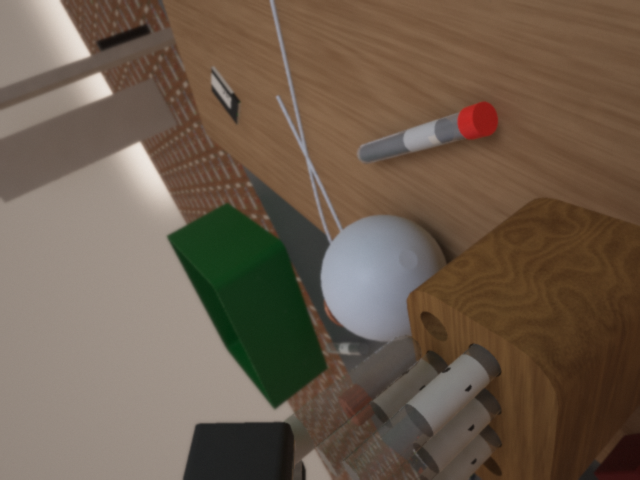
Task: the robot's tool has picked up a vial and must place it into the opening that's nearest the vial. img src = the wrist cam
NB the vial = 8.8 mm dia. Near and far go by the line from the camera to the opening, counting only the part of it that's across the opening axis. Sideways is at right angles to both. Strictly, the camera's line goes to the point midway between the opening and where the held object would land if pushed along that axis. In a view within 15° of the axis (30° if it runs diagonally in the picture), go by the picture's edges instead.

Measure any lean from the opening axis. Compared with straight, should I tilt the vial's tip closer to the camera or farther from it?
Closer to the camera.
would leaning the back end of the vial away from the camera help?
yes
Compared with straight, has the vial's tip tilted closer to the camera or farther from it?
Farther from the camera.
